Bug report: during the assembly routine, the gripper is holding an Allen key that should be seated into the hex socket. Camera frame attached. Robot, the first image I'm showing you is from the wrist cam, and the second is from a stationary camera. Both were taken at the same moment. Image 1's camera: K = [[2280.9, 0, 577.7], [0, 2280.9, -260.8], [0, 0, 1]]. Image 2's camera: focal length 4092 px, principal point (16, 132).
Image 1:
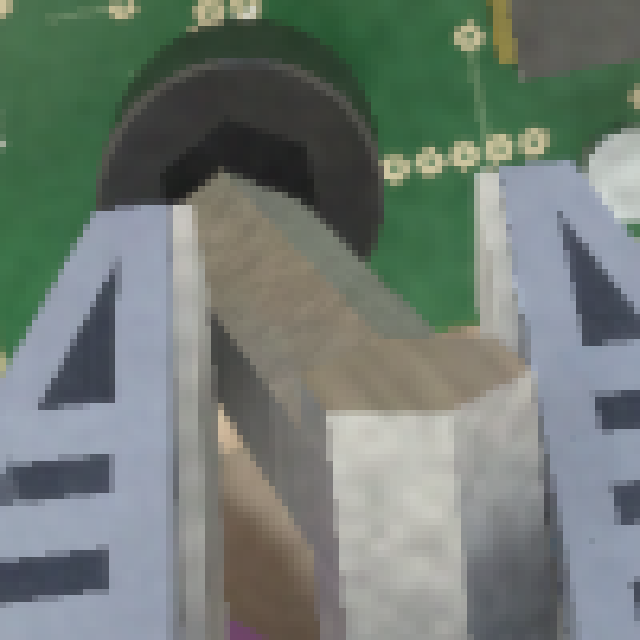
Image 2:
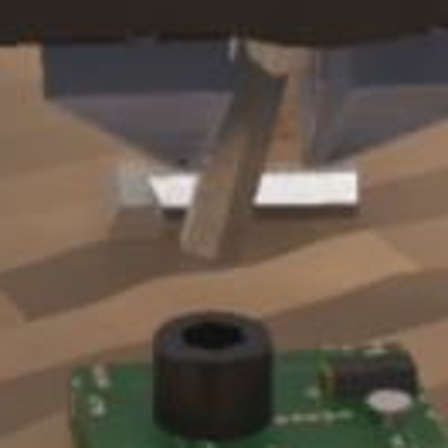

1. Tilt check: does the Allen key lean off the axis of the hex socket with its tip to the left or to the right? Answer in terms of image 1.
left
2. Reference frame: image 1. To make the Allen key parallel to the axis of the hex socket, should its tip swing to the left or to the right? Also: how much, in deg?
right, 13 degrees
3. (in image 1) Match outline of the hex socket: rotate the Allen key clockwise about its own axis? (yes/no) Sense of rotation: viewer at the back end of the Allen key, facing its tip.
no
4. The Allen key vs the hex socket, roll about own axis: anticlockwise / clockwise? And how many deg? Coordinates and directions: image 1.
clockwise, 5 degrees
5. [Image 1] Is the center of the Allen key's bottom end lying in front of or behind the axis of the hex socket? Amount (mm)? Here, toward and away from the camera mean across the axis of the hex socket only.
in front, 0.5 mm
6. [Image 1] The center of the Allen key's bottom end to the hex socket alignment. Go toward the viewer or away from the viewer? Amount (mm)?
away, 0.5 mm
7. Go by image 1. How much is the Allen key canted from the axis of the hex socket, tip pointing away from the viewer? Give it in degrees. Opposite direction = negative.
3
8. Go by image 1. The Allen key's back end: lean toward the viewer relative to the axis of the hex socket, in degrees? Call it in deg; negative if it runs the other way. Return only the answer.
3
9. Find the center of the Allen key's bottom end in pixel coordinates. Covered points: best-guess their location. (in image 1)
(227, 254)
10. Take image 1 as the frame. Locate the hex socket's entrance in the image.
(241, 200)
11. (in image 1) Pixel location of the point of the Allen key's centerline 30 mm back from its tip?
(399, 461)
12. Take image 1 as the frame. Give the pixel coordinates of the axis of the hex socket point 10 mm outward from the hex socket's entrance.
(237, 255)
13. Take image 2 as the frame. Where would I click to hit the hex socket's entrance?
(212, 336)
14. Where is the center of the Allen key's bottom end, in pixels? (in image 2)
(209, 252)
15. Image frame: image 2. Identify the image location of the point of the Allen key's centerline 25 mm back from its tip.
(256, 70)
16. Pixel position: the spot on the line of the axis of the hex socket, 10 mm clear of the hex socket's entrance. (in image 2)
(213, 264)
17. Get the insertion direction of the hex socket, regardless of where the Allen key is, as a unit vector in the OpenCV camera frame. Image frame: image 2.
[0.01, 0.92, 0.39]
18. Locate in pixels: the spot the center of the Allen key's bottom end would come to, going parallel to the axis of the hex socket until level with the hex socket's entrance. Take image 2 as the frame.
(209, 334)
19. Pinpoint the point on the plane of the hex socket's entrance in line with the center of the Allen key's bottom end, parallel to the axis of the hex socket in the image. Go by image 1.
(233, 191)
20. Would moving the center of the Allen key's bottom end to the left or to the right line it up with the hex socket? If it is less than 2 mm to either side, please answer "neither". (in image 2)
neither
